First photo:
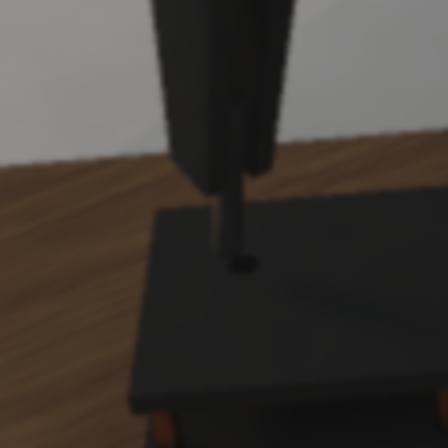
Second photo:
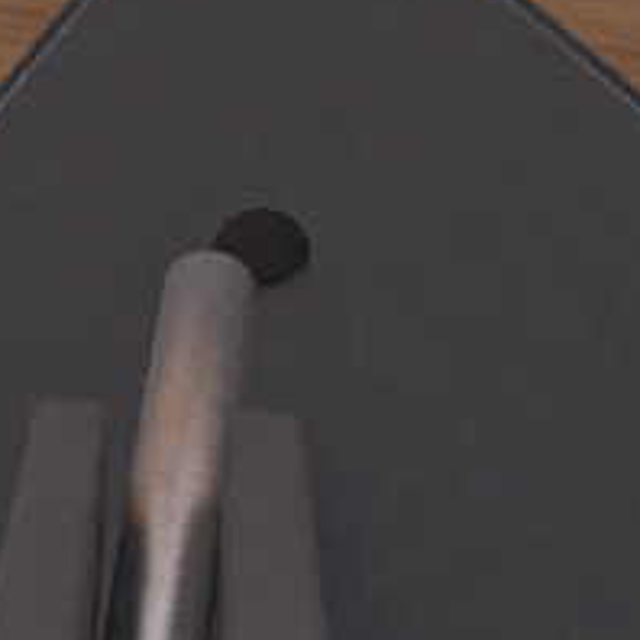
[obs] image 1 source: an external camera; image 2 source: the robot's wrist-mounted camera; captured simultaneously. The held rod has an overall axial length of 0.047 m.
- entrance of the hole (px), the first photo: (243, 264)
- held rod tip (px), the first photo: (227, 247)
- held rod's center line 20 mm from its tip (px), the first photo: (228, 185)
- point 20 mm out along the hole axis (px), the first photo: (230, 182)
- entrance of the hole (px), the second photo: (261, 256)
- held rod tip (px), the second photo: (209, 289)
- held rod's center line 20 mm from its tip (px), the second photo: (180, 480)
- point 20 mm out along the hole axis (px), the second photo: (263, 336)
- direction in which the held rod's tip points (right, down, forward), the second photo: [0.13, -0.55, 0.83]
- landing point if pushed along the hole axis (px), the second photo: (211, 265)
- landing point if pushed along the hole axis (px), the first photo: (232, 273)
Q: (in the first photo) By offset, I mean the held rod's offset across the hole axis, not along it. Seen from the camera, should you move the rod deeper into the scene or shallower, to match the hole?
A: Deeper
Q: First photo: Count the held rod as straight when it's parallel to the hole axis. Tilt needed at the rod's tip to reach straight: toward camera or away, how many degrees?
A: Toward, 20°
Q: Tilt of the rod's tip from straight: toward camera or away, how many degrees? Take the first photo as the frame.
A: Away, 20°
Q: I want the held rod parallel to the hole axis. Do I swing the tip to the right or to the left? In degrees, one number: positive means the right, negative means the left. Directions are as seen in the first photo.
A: 7
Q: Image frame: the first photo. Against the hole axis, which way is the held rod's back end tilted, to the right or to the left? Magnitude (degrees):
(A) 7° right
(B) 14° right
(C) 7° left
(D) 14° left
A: A
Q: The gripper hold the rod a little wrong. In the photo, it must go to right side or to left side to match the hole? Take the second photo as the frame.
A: Right side
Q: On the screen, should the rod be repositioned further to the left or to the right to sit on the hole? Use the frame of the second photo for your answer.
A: It should be repositioned further to the right.
